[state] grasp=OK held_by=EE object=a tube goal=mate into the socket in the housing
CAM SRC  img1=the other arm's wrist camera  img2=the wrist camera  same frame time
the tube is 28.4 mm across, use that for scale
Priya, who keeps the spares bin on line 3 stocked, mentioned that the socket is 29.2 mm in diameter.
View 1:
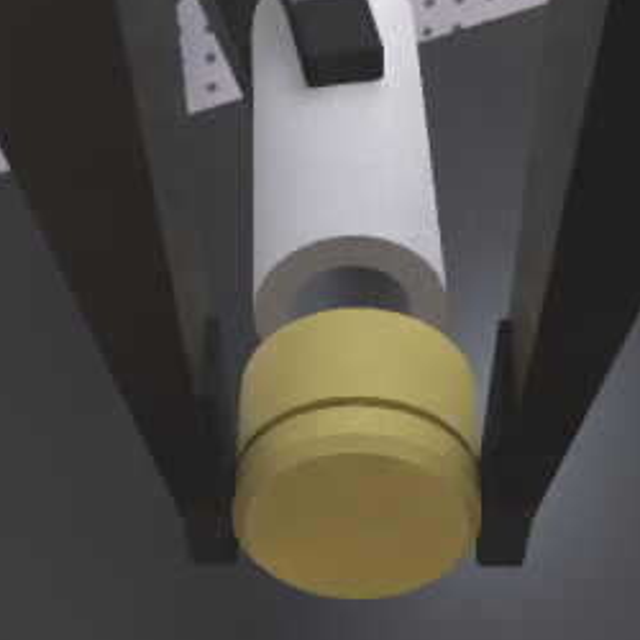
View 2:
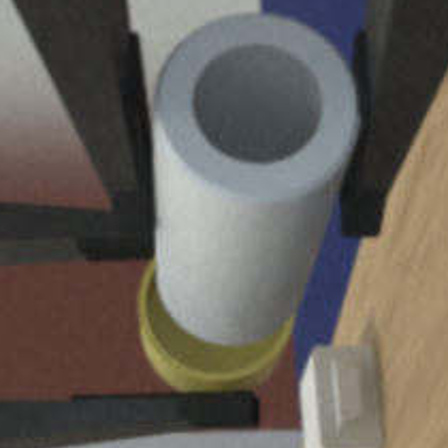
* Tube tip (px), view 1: (350, 313)
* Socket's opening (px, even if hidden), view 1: (358, 396)
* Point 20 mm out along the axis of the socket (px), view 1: (359, 299)
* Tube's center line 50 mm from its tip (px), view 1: (338, 111)
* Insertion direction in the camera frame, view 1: [-0.01, 0.79, -0.62]
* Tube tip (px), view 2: (231, 272)
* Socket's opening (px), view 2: (217, 302)
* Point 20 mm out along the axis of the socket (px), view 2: (220, 277)
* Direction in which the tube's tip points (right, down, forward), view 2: [-0.04, 0.33, 0.94]
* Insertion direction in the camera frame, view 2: [-0.03, 0.28, 0.96]
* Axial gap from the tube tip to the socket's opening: 19 mm
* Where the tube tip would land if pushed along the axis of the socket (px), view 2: (227, 297)
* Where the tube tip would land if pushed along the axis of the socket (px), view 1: (349, 407)

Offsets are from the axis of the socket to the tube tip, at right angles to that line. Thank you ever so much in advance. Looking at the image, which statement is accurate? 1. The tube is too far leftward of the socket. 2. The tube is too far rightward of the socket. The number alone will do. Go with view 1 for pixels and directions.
1

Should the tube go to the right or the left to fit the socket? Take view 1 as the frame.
It should go to the right.

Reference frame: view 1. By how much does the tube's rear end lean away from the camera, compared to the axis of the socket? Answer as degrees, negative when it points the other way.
0

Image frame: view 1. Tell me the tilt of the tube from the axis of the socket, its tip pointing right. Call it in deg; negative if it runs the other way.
3

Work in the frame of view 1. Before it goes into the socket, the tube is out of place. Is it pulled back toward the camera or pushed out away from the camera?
Pushed out

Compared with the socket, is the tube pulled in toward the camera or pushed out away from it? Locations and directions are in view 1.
Pushed out
